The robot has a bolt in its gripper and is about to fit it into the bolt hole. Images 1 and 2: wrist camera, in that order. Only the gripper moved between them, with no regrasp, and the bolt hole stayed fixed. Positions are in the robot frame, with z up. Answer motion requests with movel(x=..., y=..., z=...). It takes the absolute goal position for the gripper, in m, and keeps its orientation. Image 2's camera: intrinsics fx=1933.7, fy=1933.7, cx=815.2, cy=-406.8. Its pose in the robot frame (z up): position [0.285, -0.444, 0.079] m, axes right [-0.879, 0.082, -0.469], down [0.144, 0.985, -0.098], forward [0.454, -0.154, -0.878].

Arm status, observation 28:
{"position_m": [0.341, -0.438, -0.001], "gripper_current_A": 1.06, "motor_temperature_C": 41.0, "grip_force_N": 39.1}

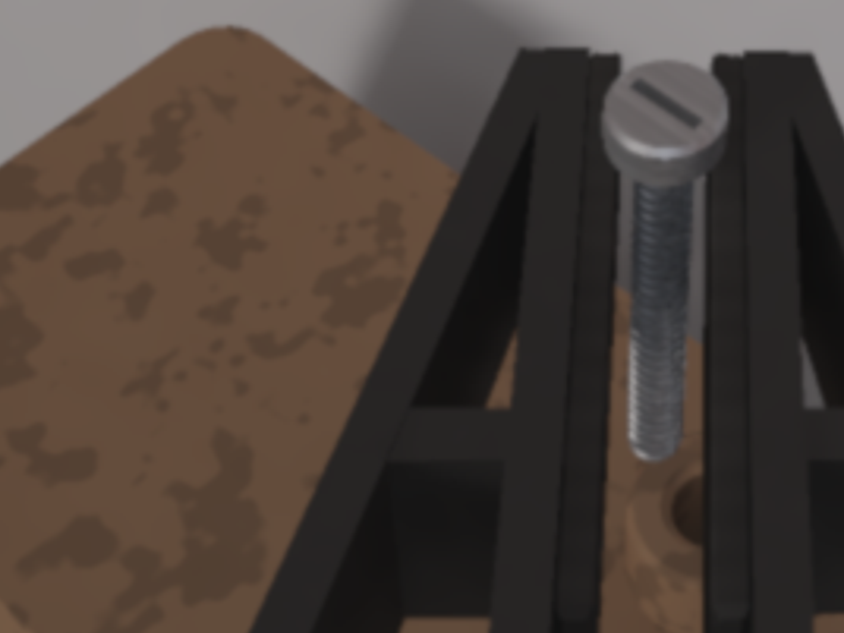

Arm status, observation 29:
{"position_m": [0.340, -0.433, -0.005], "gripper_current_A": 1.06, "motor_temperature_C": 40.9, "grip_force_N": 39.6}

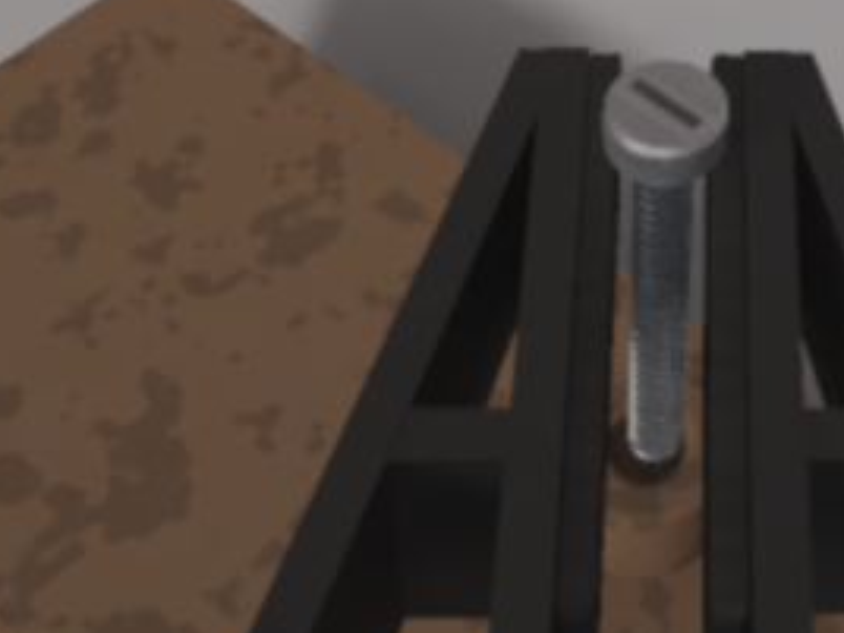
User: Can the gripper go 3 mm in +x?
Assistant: movel(x=0.343, y=-0.433, z=-0.005)
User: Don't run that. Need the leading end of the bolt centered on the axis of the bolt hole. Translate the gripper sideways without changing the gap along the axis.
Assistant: movel(x=0.341, y=-0.434, z=-0.005)
